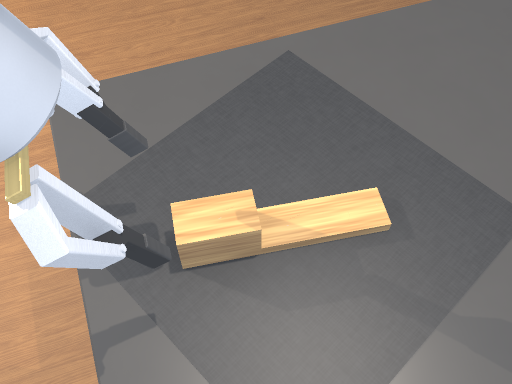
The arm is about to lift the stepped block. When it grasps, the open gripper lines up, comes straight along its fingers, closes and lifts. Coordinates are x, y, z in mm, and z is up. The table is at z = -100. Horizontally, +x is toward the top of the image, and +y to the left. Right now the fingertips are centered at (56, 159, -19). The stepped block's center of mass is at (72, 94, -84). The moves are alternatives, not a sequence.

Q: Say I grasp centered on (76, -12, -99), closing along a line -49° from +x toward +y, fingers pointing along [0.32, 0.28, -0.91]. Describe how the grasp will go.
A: A finger hits the table on the way in.

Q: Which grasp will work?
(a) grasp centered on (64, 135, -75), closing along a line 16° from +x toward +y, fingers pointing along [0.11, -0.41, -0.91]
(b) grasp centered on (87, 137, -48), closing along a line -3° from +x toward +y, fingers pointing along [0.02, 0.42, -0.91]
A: (a)

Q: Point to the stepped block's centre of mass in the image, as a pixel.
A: (248, 226)

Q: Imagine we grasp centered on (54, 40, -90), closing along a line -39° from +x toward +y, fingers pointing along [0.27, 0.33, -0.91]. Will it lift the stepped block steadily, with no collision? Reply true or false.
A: false

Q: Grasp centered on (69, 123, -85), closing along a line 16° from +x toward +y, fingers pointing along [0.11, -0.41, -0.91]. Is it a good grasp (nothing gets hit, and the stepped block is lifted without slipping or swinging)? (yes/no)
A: yes

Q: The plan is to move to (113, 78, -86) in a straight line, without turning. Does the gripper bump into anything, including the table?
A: Yes.

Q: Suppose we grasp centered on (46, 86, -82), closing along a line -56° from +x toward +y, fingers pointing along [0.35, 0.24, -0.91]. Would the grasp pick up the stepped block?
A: No

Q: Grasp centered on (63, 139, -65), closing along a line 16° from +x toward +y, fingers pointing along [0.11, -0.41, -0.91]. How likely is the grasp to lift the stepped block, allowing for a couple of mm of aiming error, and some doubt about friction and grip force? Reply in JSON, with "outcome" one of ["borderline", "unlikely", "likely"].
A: {"outcome": "likely"}
